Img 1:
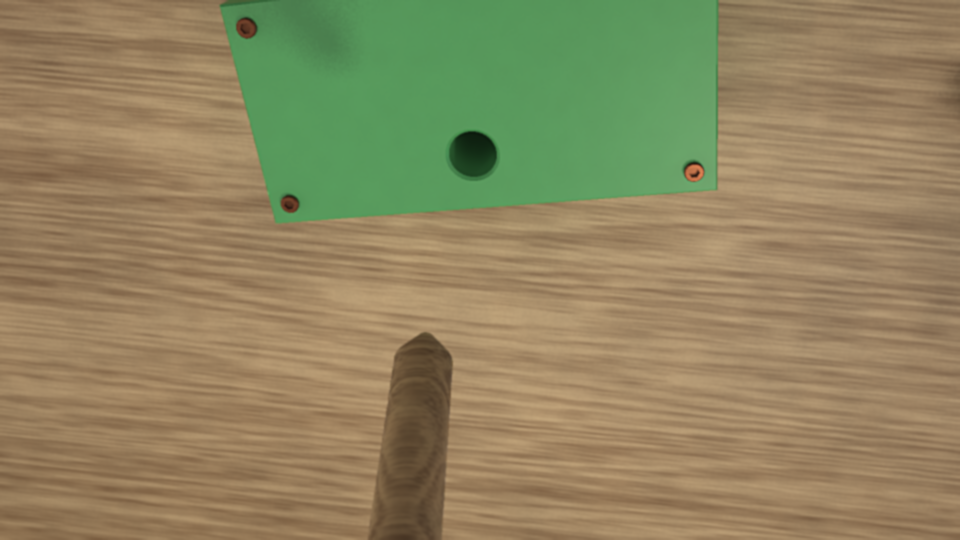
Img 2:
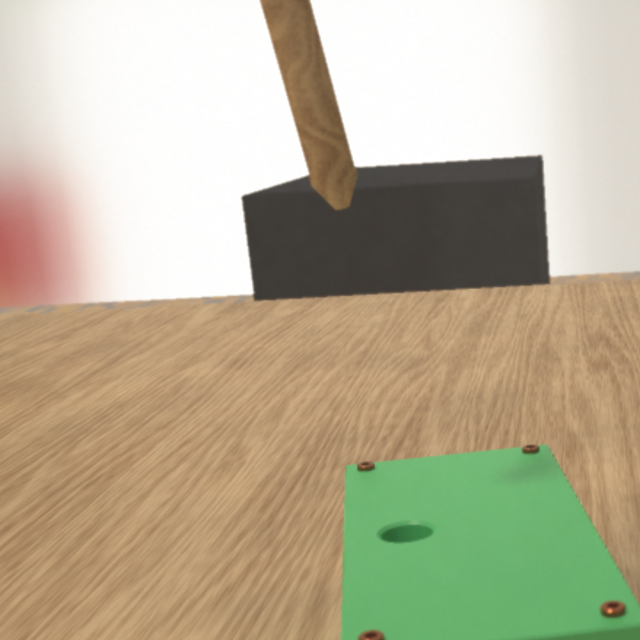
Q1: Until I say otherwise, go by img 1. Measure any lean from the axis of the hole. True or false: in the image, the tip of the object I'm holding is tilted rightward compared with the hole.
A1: False

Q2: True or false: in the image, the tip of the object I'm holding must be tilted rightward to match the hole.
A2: True

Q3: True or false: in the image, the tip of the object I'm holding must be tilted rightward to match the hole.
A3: True

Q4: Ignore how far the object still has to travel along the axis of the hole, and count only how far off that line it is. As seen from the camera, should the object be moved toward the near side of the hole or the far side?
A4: near

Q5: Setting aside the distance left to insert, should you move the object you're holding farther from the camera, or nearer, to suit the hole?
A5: Nearer

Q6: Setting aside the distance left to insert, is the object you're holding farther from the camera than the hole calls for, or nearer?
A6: Farther

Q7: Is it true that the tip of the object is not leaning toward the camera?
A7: No

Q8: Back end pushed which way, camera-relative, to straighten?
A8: Toward the camera.
